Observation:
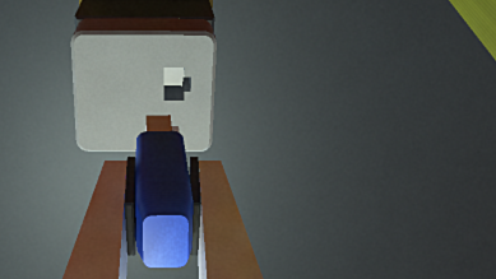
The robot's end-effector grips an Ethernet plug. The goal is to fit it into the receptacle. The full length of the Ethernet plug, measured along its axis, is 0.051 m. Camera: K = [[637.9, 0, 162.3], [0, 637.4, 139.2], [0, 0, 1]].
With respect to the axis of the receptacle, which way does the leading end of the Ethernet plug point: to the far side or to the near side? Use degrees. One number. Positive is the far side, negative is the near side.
-0.6
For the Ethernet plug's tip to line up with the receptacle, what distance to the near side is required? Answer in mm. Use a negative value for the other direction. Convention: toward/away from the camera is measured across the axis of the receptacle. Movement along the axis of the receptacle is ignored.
-2
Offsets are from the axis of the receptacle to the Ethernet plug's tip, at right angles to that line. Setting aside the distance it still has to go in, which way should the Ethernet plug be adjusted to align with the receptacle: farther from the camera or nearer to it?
Farther
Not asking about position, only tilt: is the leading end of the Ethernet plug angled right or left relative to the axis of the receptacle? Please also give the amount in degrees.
left, 1.5°
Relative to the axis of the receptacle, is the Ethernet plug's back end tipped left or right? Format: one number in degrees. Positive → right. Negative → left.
1.5
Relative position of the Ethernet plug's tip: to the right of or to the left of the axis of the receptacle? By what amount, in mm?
left, 5 mm
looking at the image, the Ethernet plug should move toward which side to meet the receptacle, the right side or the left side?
the right side
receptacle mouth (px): (174,84)
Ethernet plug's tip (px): (158,134)
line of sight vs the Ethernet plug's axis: 25.3°
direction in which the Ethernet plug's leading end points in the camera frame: [-0.04, -0.43, 0.90]
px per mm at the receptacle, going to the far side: 2.8
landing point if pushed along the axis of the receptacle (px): (157,78)
